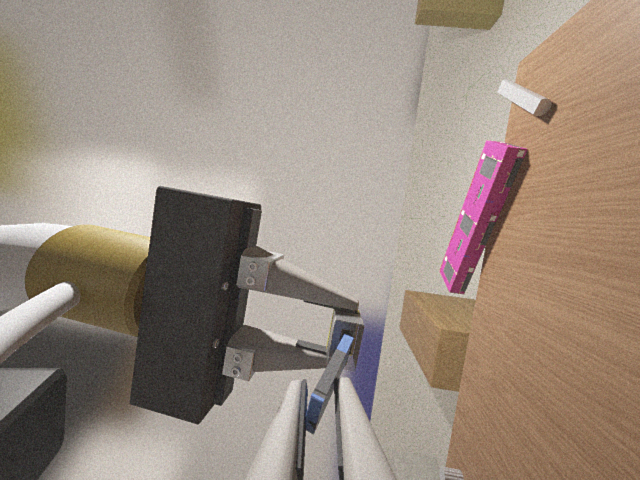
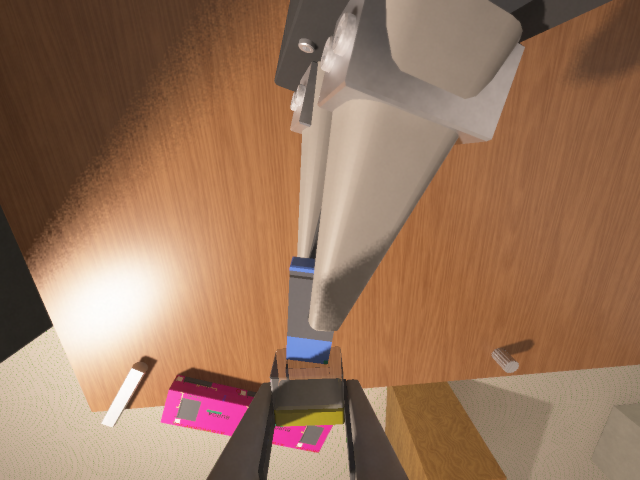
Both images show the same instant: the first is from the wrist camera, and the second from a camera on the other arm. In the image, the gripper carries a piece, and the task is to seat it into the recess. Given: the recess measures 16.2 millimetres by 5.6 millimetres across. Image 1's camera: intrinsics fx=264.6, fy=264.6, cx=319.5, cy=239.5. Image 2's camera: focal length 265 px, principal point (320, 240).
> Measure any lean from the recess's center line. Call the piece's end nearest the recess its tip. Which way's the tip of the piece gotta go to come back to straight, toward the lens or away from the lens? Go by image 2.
Toward
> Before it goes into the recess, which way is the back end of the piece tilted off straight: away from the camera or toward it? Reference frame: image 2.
The back end is tilted 19° toward the camera.
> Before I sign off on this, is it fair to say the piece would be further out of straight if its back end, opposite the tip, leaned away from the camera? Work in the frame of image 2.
No
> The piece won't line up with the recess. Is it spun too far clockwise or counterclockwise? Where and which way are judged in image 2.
It's spun 4° too far clockwise.
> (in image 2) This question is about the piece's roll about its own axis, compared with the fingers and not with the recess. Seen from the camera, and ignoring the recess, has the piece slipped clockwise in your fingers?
Yes
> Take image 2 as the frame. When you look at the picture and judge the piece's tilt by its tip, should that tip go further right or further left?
The tip should go further right.
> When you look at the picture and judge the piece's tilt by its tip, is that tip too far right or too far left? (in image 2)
The tip is too far left.
